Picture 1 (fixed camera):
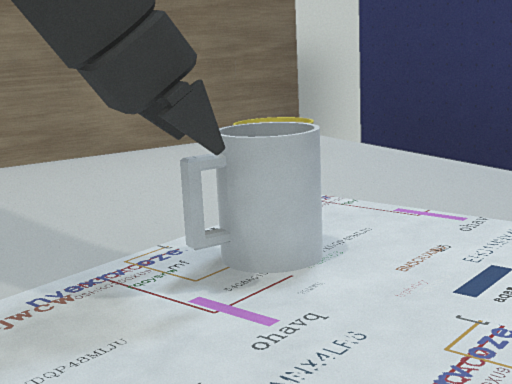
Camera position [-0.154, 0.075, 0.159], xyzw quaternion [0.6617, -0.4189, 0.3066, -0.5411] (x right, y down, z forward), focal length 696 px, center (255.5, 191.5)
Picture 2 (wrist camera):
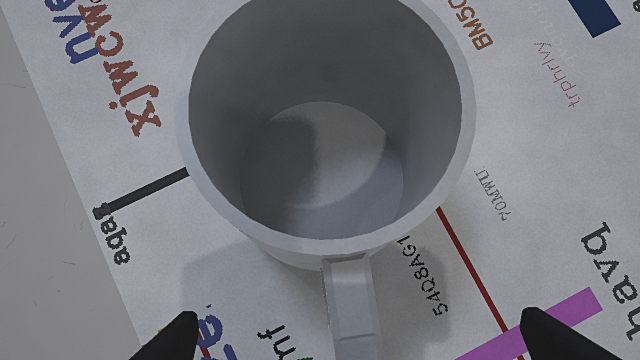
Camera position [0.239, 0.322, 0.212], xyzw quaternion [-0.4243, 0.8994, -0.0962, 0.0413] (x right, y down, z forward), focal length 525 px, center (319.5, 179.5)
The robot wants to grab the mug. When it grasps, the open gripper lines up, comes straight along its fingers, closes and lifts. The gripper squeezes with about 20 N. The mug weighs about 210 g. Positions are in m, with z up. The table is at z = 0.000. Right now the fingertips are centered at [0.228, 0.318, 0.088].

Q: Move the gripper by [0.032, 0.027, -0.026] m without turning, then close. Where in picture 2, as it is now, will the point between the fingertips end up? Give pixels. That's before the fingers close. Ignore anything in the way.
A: [205, 288]

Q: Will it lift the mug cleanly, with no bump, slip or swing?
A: No.
